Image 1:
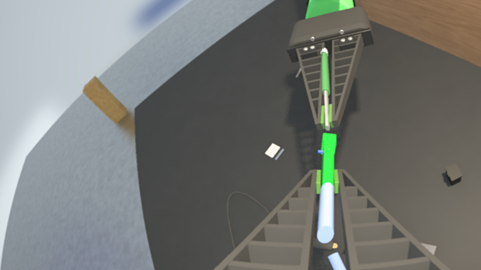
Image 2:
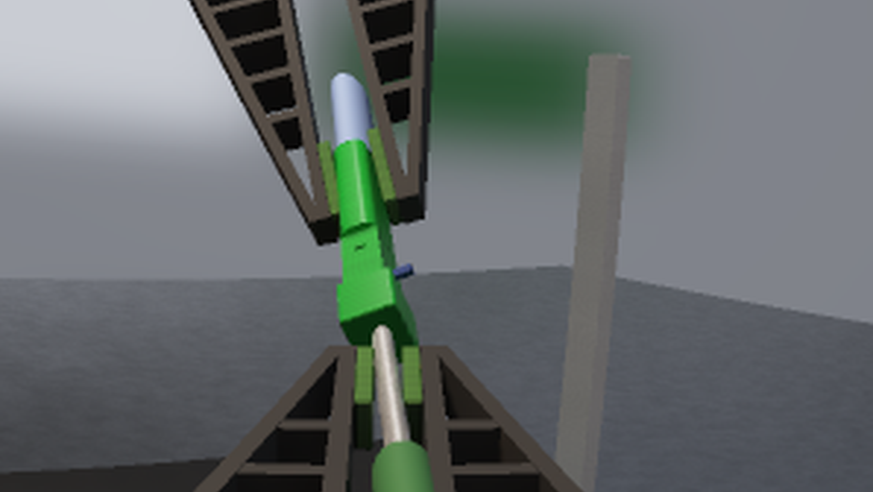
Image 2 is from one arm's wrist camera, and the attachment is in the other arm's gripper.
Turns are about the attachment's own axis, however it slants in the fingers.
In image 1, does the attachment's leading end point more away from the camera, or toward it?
away

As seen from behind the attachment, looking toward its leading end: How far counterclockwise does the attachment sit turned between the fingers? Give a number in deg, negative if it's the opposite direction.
-8

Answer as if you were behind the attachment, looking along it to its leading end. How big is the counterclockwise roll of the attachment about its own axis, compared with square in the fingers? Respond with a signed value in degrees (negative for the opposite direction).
-8

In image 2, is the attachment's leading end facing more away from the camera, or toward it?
toward
